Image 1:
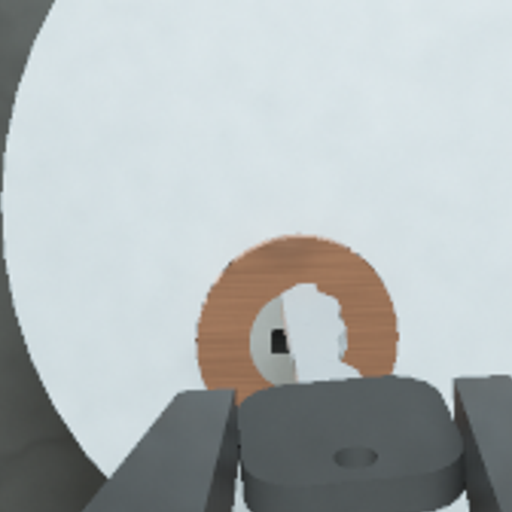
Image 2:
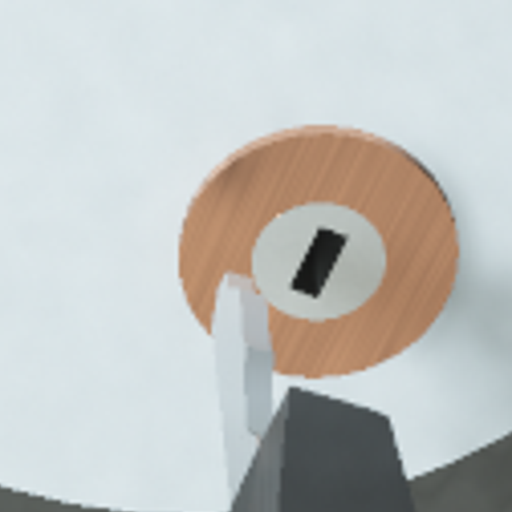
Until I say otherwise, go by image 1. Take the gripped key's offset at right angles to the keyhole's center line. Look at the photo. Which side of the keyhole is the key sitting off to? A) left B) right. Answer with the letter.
B
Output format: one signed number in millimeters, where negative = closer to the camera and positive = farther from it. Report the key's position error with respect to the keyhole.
-8.4
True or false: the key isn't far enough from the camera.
True
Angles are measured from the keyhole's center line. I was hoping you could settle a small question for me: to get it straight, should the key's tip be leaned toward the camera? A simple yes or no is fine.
No
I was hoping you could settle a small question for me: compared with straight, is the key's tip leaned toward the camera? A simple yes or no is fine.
Yes
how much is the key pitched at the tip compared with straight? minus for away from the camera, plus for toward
+4°
